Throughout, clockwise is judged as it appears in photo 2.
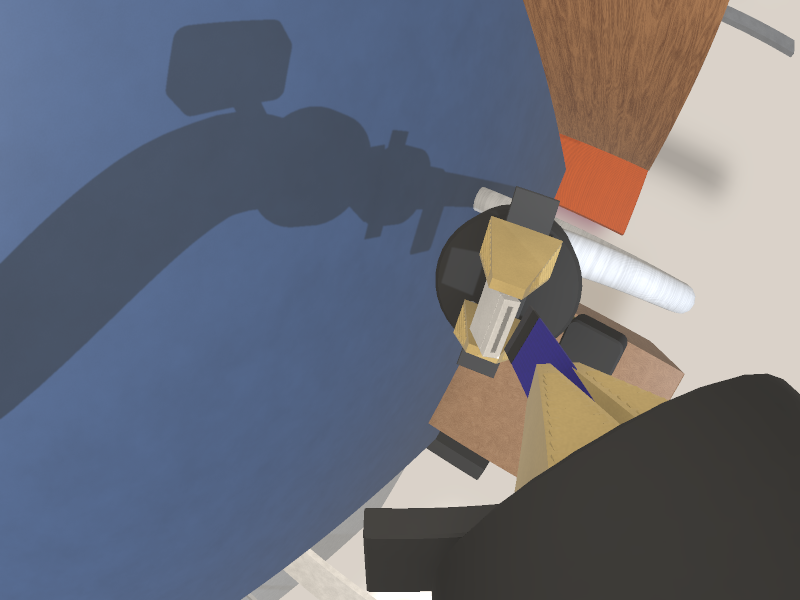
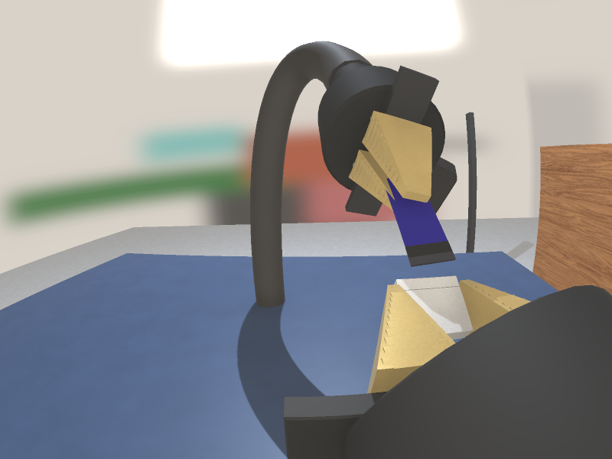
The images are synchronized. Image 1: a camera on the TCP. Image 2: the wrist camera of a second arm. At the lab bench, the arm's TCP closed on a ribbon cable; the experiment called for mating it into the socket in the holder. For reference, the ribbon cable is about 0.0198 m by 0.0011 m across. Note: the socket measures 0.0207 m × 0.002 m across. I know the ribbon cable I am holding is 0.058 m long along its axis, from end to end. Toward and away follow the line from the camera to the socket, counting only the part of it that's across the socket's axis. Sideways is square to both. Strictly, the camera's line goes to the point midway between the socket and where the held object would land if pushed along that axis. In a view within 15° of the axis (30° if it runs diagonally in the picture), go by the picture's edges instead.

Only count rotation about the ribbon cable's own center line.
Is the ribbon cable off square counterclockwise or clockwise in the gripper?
counterclockwise
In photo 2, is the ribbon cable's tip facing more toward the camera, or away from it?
toward
